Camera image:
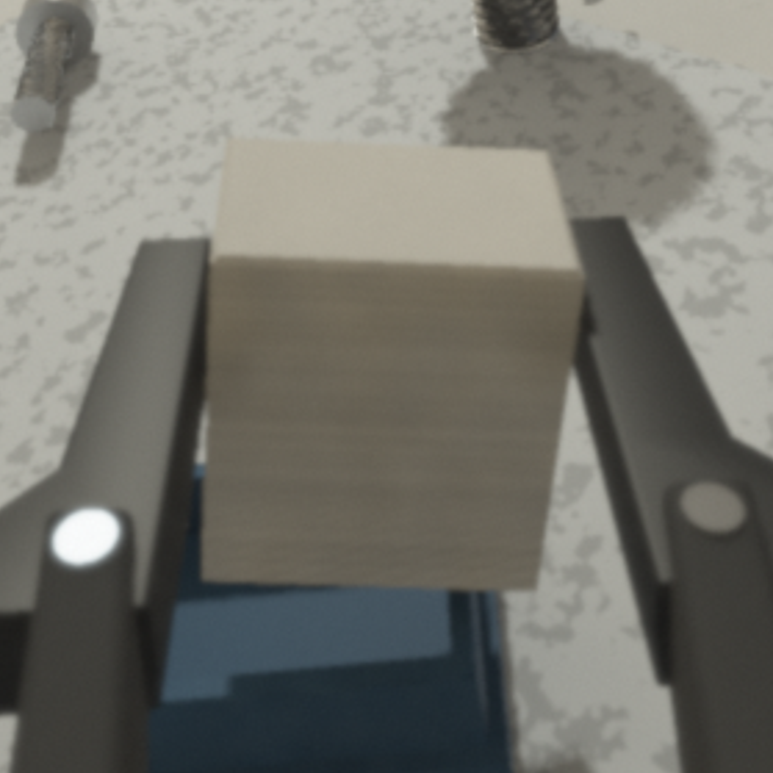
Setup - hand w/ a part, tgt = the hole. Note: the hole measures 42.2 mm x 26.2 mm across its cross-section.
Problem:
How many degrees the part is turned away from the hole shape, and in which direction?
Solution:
2.0° counterclockwise
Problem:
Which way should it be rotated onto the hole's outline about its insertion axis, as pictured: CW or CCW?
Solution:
CW
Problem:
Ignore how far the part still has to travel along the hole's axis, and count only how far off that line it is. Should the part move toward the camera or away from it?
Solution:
away
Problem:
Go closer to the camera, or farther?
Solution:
Farther.
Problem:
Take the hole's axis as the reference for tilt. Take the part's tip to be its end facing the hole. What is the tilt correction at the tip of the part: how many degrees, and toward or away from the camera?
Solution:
3.0° toward the camera
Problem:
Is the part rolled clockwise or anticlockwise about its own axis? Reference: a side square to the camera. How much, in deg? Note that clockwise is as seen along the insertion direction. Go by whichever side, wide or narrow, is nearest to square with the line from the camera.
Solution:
6.1° anticlockwise
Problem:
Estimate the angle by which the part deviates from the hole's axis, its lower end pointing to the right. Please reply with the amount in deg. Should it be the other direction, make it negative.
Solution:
-12.5
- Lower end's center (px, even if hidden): (366,508)
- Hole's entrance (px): (268,561)
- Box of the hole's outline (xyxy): [71, 451, 450, 689]
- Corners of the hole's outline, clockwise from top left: (117,485), (438,451), (450,654), (71,689)
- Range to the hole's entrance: 17.3 cm
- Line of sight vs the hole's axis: 40.7°
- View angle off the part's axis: 40.7°
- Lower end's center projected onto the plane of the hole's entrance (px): (376,552)
